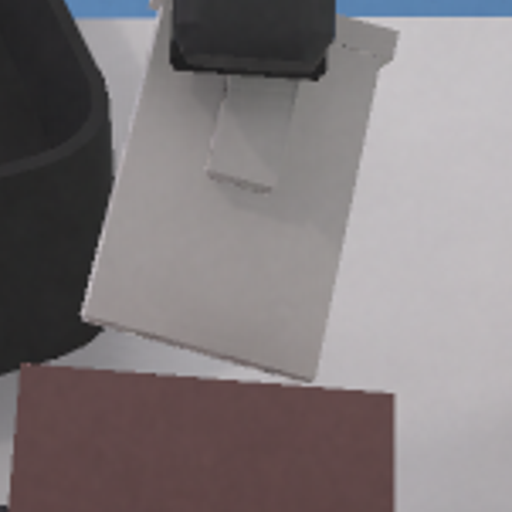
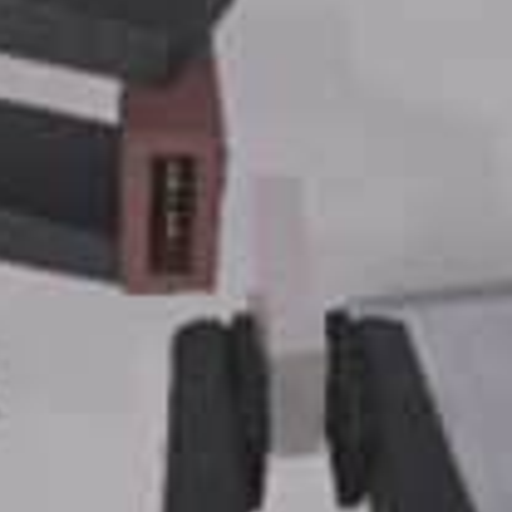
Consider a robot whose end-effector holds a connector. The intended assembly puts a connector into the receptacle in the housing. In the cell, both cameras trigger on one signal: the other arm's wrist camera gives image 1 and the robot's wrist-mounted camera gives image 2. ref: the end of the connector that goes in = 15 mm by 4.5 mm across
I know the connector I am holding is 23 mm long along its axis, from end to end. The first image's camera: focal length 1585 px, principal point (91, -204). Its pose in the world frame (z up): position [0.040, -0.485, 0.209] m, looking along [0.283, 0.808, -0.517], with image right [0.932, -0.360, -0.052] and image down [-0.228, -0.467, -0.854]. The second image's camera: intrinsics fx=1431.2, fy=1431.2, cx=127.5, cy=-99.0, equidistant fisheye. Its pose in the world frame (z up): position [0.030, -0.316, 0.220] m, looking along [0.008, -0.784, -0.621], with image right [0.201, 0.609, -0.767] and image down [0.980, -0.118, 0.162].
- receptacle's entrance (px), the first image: (202, 377)
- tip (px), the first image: (194, 351)
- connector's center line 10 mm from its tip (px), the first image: (229, 197)
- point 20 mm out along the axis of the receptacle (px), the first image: (219, 34)
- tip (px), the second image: (275, 222)
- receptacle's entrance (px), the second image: (172, 216)
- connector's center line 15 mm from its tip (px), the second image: (289, 337)
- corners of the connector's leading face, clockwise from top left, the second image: (251, 172), (297, 169), (296, 269), (254, 272)
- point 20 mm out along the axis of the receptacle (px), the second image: (181, 343)
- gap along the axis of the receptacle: 1.5 mm
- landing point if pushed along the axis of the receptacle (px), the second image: (273, 214)
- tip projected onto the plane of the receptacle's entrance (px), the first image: (192, 376)
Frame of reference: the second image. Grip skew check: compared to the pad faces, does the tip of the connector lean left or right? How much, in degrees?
0°
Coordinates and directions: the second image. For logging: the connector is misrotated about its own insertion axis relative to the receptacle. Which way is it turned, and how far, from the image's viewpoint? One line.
counterclockwise 5 degrees
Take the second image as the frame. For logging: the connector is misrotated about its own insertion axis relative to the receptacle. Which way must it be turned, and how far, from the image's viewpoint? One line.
clockwise 5 degrees
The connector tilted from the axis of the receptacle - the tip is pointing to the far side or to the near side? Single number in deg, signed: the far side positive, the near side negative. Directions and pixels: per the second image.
-11
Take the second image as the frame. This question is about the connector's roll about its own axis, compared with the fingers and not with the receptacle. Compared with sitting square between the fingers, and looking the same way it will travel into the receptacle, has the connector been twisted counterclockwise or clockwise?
counterclockwise
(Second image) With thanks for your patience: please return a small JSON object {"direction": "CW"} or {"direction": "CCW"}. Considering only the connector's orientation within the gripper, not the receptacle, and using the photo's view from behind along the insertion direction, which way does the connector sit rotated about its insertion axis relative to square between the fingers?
{"direction": "CCW"}
